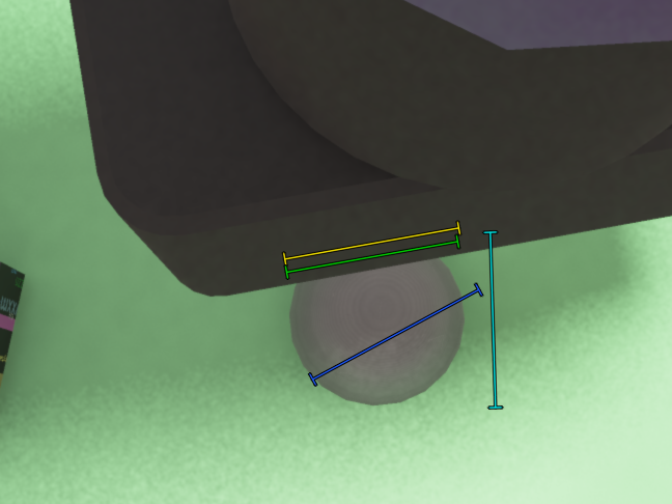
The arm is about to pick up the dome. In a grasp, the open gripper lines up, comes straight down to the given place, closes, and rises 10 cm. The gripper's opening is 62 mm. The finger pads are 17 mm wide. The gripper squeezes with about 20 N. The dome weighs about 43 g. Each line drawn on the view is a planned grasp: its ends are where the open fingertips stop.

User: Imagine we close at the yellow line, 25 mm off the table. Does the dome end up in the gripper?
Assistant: No
